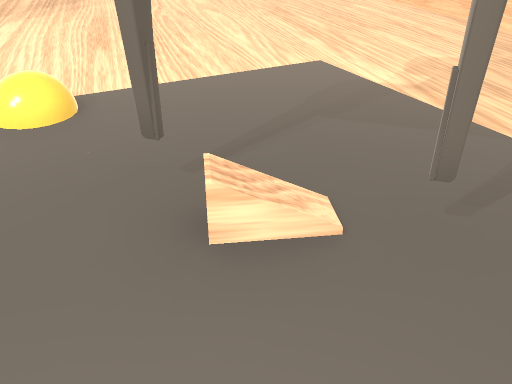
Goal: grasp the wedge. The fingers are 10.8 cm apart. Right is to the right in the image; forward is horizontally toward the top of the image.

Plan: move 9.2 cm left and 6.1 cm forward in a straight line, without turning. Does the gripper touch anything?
No.
